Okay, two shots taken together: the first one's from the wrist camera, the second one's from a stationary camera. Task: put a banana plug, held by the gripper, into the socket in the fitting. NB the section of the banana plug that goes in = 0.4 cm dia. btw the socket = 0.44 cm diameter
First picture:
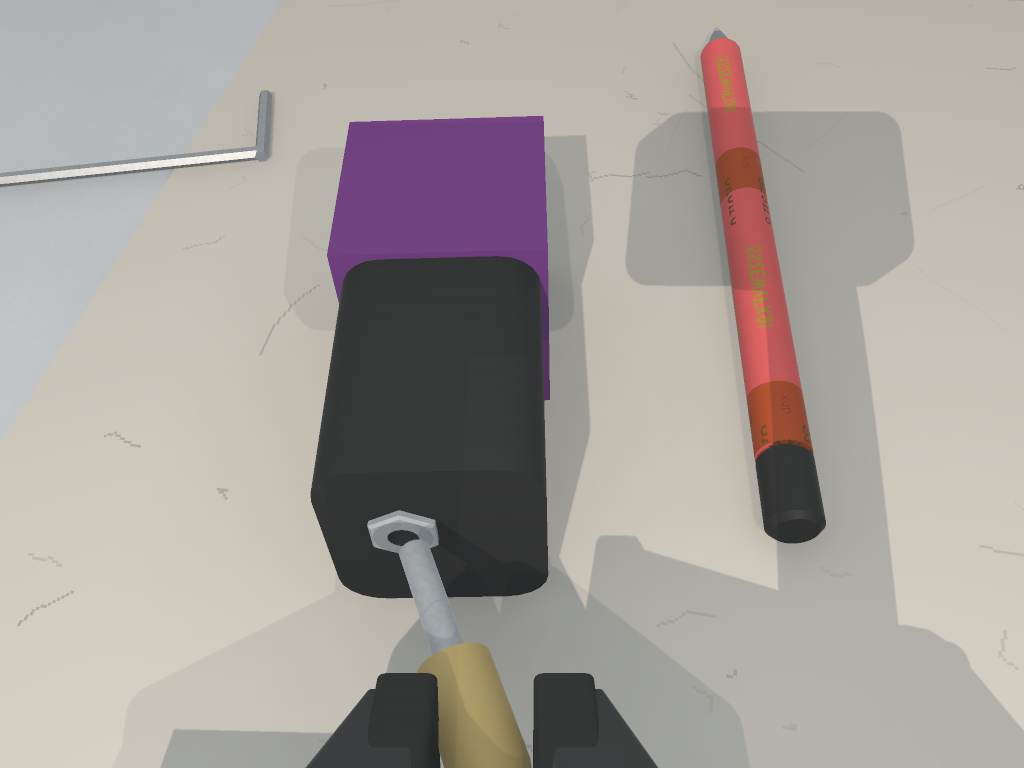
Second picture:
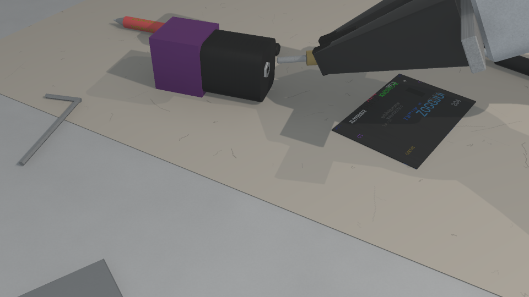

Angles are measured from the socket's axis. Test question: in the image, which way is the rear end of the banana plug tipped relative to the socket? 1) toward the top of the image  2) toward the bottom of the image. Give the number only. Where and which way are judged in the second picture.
1

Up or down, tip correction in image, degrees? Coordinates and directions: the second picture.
Up 14°

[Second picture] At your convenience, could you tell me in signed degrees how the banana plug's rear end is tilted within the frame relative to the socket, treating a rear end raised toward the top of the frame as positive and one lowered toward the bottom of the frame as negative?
+14°

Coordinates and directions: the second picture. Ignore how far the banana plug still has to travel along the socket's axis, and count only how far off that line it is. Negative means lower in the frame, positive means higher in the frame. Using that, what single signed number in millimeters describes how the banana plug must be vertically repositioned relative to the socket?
-6.6 mm

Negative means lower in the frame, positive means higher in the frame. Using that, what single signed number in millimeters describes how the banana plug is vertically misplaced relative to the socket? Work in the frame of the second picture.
+6.6 mm

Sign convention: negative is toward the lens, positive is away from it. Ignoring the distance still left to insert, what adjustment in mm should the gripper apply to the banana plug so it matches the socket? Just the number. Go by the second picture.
1.1

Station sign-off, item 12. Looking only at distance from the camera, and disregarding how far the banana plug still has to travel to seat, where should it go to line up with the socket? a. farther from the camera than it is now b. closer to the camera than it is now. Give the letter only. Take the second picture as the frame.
a

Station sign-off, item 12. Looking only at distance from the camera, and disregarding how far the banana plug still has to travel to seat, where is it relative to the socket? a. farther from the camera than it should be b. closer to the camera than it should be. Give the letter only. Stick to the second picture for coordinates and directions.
b

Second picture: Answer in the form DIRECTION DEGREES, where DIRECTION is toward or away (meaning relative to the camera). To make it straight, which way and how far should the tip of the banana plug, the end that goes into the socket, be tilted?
away 15

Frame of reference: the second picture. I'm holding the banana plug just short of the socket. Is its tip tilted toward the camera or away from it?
Toward the camera.

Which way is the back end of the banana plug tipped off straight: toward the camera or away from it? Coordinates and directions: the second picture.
The back end is tipped away from the camera.
